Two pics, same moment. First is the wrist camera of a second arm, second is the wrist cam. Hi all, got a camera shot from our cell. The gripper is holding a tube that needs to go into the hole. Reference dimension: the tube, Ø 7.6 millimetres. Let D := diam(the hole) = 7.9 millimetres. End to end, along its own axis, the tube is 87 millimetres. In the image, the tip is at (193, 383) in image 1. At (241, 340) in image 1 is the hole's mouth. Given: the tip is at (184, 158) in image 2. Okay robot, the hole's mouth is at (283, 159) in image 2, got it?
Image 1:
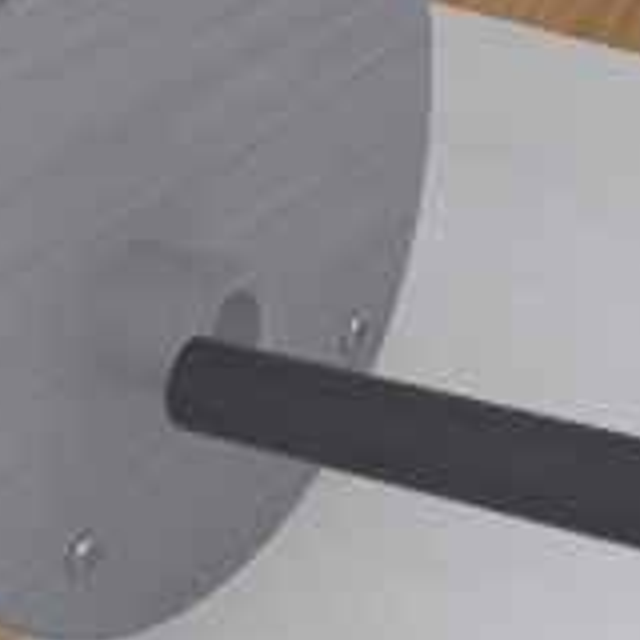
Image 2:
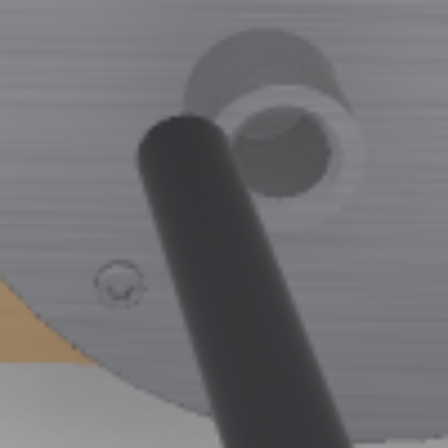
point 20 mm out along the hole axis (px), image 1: (455, 396)
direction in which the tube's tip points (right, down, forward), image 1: [-0.86, -0.21, 0.46]
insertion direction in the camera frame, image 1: [-0.84, -0.23, 0.49]
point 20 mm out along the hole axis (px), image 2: (331, 294)
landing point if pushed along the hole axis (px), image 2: (182, 151)
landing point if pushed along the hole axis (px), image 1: (182, 380)

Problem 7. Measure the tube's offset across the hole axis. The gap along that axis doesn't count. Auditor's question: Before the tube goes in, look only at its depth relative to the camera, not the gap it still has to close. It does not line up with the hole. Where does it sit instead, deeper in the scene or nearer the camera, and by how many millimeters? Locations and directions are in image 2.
Nearer the camera, 3 mm

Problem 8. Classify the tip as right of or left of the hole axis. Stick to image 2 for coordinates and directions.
left

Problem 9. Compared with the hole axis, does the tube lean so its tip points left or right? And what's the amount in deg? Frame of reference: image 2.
left, 2°

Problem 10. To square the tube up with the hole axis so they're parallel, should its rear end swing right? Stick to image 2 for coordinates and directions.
no

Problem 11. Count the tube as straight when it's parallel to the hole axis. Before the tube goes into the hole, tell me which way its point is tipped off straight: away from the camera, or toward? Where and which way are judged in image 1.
Toward

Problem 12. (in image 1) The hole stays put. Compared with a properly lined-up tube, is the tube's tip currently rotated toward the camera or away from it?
The tip is rotated 2° toward the camera.
